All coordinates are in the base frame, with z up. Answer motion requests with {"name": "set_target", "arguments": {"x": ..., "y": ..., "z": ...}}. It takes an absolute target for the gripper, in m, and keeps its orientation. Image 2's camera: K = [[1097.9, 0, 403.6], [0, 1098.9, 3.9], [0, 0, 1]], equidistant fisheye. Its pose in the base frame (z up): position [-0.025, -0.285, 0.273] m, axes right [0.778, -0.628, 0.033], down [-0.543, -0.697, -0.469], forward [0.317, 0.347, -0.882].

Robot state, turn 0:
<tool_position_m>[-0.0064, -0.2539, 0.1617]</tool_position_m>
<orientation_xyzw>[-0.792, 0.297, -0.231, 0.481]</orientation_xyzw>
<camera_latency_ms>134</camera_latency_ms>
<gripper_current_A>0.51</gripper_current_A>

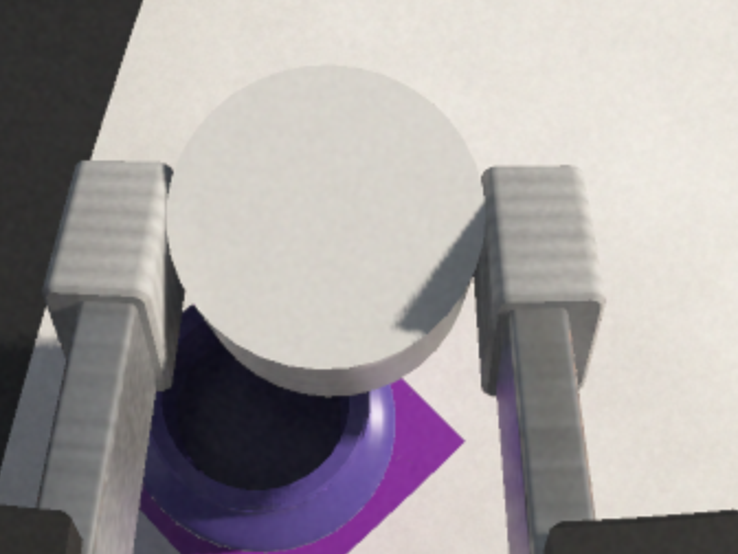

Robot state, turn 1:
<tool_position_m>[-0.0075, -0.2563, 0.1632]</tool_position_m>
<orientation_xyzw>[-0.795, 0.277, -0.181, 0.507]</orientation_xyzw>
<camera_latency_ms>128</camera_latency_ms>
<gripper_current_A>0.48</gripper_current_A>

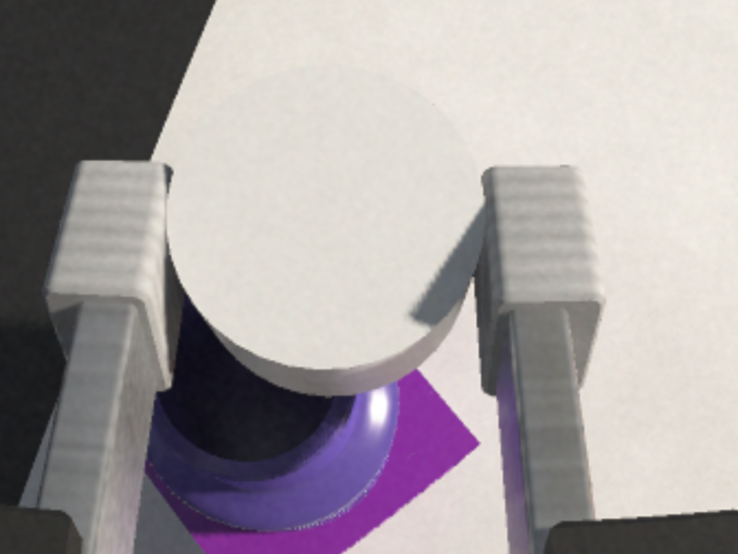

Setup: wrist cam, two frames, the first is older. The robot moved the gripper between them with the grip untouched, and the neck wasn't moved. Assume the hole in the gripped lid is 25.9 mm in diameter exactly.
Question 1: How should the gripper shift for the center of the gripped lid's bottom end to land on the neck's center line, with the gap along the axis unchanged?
{"name": "set_target", "arguments": {"x": -0.0226, "y": -0.2599, "z": 0.1632}}

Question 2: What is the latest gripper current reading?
0.48 A
